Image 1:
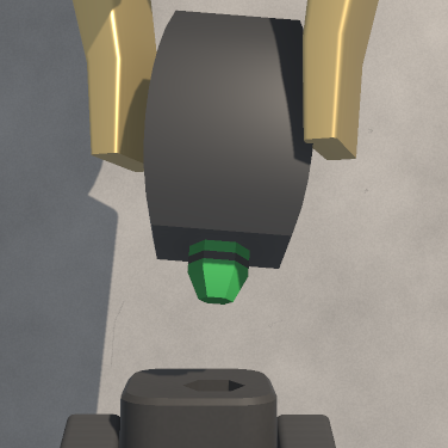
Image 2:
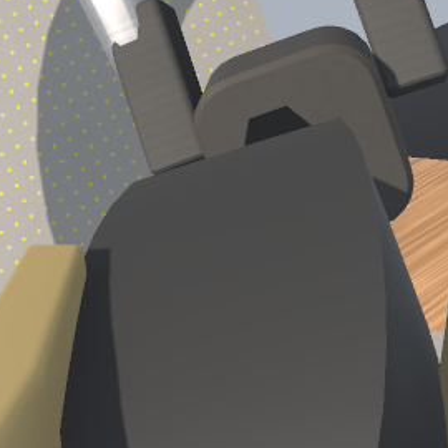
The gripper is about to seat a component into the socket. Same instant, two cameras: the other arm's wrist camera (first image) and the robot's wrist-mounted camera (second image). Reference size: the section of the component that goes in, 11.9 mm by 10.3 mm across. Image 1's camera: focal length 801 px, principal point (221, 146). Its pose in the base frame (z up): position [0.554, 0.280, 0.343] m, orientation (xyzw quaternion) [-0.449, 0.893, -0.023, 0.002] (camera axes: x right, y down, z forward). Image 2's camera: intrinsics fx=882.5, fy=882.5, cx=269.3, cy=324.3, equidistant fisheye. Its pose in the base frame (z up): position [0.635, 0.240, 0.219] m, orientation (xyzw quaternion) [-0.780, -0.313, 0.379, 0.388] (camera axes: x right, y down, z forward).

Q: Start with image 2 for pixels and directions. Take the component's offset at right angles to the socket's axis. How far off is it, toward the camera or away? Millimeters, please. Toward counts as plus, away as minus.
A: +2 mm
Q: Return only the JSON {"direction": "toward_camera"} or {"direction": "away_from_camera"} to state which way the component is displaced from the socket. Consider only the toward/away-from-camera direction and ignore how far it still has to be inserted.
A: {"direction": "toward_camera"}
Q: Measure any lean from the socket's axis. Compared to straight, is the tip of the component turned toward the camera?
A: Yes
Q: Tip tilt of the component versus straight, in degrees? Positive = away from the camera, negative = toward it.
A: -18°
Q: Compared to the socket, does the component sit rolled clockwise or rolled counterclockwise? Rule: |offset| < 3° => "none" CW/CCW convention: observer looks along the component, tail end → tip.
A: none
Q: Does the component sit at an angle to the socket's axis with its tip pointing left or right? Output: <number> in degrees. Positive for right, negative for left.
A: -4
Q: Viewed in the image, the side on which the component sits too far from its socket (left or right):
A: Left
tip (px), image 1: (215, 300)
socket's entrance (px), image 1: (213, 385)
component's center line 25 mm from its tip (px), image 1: (224, 179)
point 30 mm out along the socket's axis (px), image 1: (215, 228)
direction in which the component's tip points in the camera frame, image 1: [-0.07, 0.92, -0.39]
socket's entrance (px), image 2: (279, 143)
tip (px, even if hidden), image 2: (269, 169)
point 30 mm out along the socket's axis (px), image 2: (271, 222)
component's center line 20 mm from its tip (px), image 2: (270, 276)
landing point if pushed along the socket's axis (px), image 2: (274, 133)
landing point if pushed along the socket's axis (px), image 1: (215, 387)
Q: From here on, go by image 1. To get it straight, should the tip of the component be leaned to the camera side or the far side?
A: Lean it 18° to the far side.
